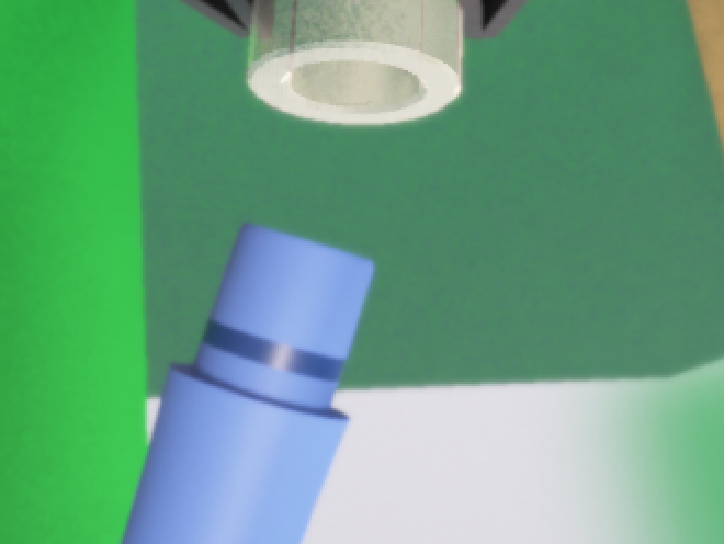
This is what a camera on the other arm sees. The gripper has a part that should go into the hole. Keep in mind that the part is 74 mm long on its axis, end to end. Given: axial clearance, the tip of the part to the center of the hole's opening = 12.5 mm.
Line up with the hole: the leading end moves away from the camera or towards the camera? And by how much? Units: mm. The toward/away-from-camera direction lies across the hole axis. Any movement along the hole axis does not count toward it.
Away, 2.1 mm

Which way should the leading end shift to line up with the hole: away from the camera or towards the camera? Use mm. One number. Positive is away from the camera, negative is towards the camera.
2.1

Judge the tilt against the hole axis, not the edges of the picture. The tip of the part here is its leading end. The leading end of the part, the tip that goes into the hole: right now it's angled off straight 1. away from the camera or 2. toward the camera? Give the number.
2

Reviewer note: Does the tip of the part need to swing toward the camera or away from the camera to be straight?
The tip needs to swing 14° away from the camera.

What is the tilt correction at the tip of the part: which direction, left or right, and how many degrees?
Left, 15°

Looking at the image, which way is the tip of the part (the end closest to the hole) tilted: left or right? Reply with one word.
right

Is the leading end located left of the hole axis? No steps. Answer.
Yes
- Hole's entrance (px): [354, 88]
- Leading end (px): [308, 241]
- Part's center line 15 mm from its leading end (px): [237, 462]
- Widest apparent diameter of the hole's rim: 134 px
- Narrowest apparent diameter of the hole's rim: 50 px
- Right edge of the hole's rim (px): [420, 91]
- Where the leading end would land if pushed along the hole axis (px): [320, 76]
